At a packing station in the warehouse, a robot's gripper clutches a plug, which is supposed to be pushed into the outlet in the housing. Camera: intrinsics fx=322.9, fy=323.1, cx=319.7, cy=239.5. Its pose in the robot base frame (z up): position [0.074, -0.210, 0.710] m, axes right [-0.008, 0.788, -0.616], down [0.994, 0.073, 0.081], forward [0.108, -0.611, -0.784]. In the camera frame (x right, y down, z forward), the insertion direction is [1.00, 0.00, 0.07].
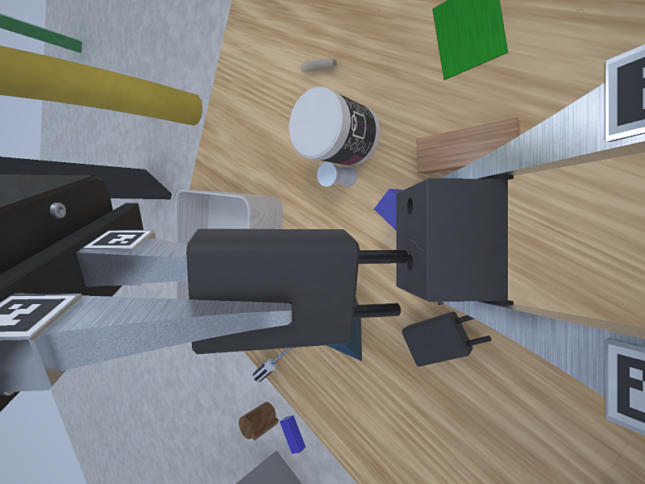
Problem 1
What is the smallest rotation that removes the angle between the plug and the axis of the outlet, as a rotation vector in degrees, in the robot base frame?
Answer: [8, 0, 1]
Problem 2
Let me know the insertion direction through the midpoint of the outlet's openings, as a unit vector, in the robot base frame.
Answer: [0.00, 0.74, -0.67]
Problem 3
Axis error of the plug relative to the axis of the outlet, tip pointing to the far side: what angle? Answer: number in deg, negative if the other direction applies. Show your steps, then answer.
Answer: If it were straight, the plug would be seen about 72° from end-on
It's seen about 64° from end-on
Its back end leans 72 - 64 = 8° to the near side, so its tip points to the far side
Final answer: 8
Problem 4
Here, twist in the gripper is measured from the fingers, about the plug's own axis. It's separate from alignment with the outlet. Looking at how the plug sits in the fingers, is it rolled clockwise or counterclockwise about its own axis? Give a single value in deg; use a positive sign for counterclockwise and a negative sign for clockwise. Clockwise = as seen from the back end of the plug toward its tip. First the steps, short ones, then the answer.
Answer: Across its tip, its midline runs from (398, 314) to (406, 250)
Square in the fingers, that would run from (396, 312) to (408, 251)
So it's rolled about 7° counterclockwise
Final answer: 7
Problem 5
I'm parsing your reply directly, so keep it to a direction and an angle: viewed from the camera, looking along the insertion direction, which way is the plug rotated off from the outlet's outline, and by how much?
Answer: clockwise 16°
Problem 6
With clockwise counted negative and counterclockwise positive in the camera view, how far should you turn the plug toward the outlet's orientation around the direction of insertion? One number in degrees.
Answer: +16°
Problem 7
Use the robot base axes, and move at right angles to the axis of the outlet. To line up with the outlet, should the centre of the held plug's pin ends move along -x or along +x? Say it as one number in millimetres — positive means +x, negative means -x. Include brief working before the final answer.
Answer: Move toward the bottom of the picture ≈ -16.5 mm, along [0.99, 0.11, 0.12]
Move to the far side ≈ 0.7 mm, along [0.17, -0.66, -0.73]
x: -16.5 × 0.99 + 0.7 × 0.17 = -16.2 mm
Final answer: -16.2
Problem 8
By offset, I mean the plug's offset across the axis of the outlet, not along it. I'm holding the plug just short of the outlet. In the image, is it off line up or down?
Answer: down
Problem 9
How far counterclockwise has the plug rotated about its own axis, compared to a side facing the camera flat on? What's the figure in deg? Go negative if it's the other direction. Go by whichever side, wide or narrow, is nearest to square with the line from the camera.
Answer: -24
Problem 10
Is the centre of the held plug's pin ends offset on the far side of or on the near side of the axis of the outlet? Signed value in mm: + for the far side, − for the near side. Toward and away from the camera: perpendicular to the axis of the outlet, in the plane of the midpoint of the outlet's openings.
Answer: -0.7
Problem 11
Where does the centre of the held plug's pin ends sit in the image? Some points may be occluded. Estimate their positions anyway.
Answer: (402, 283)
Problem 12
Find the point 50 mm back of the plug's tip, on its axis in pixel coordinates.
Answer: (248, 288)
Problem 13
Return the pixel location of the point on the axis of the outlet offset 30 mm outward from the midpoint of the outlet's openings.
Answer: (321, 234)
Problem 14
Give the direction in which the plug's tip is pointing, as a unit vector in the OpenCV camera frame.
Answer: [0.98, 0.00, 0.20]
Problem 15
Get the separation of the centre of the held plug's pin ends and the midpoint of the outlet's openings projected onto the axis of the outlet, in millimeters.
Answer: 3.1 mm
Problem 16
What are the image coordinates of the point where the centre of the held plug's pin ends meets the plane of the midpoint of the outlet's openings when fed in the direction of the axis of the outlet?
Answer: (411, 283)
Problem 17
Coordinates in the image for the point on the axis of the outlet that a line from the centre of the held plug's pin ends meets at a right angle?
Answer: (400, 234)
